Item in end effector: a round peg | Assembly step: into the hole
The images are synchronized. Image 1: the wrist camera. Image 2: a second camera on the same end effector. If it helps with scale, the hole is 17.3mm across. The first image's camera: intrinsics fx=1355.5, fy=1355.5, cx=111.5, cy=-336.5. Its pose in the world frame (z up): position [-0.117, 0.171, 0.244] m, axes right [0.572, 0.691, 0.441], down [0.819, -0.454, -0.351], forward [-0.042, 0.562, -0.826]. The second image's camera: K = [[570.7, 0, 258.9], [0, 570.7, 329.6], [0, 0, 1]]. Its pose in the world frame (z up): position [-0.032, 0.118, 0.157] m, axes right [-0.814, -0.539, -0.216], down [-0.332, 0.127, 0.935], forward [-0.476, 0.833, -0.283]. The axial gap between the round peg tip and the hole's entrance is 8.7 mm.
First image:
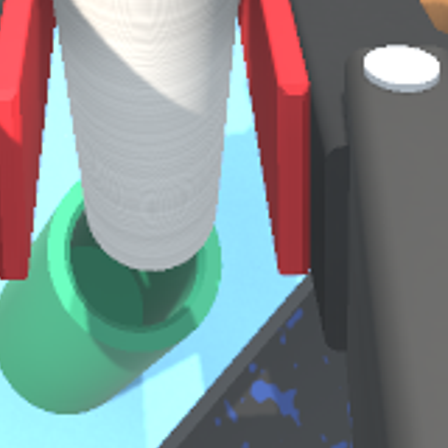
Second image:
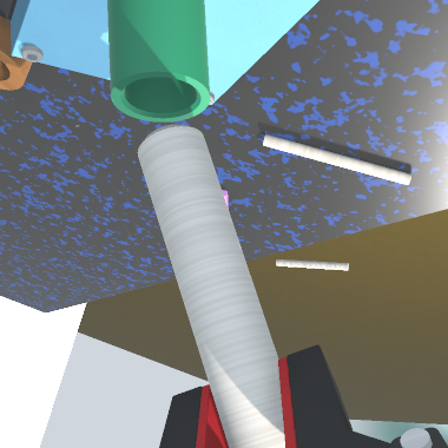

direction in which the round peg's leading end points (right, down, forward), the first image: [0.03, 0.61, 0.79]
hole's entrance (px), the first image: (135, 253)
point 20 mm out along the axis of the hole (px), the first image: (176, 208)
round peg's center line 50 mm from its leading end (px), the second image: (231, 331)
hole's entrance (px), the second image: (161, 99)

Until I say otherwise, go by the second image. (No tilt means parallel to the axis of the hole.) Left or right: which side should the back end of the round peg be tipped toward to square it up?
Left
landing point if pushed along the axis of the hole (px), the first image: (134, 224)
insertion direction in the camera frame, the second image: [-0.06, -0.99, 0.11]

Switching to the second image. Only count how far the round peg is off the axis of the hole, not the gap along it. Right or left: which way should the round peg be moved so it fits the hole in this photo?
left

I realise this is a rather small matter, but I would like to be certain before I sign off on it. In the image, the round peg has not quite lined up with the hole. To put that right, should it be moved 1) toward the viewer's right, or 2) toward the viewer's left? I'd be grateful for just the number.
2
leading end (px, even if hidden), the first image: (151, 205)
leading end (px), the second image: (168, 139)

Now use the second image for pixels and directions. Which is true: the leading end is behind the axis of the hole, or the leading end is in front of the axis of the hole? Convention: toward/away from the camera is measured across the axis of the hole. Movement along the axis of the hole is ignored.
behind

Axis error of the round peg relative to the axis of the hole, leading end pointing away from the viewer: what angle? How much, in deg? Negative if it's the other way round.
6

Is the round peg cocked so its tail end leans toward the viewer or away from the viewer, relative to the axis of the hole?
toward
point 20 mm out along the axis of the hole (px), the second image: (165, 179)
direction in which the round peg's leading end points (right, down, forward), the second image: [-0.31, -0.94, 0.17]
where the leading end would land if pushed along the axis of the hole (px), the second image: (167, 106)
